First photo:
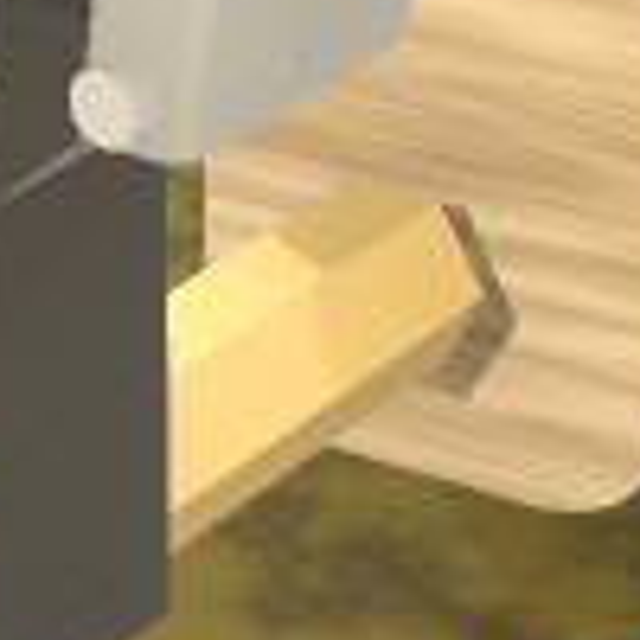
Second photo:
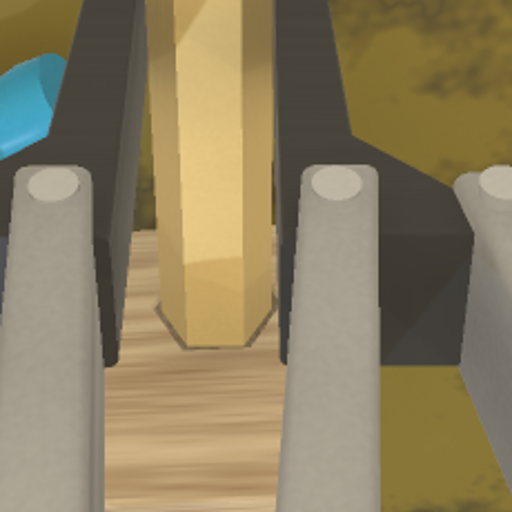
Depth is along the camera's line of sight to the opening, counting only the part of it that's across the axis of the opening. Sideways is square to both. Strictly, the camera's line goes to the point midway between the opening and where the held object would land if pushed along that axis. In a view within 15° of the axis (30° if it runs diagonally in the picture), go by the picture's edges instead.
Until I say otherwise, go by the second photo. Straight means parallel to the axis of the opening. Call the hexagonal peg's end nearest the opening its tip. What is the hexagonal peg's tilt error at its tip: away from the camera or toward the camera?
The tip is off by 2° toward the camera.
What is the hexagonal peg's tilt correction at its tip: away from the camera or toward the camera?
The tip needs 2° away from the camera.
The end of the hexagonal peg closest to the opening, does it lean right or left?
It leans left.
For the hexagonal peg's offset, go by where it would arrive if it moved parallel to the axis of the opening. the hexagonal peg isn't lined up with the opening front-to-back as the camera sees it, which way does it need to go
back, away from the camera
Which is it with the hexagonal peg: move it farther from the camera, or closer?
Move it farther from the camera, 2.6 mm.
